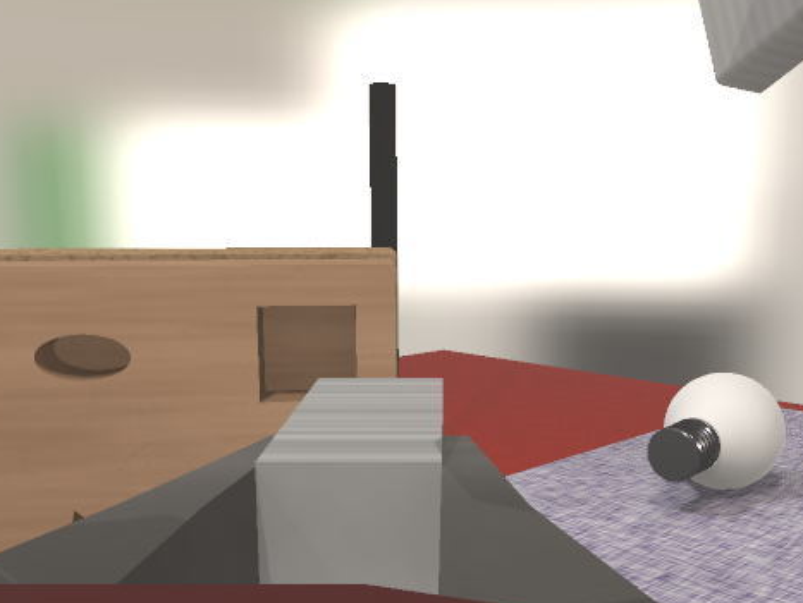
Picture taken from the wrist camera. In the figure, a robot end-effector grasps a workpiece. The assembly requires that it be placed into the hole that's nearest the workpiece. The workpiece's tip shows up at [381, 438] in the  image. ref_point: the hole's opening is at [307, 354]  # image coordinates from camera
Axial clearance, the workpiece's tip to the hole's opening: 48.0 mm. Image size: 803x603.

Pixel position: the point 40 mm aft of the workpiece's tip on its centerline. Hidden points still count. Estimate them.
[357, 524]
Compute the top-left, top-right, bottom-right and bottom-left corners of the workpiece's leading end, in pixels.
[318, 378], [443, 378], [443, 497], [321, 497]
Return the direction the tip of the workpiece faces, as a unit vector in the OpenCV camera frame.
[0.00, -0.17, 0.98]
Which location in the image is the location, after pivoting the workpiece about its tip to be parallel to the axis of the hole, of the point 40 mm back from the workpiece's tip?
[393, 525]
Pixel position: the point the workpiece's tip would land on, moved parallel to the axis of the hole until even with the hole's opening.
[373, 381]
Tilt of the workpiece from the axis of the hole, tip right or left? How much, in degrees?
right, 5.8°
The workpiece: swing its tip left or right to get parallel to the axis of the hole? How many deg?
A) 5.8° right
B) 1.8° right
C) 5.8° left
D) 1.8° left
C
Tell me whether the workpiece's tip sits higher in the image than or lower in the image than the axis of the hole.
lower
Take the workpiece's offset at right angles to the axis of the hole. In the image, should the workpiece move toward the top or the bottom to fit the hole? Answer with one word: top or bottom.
top
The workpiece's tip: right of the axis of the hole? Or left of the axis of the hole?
right
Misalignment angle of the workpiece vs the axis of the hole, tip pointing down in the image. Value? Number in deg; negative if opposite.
0.2
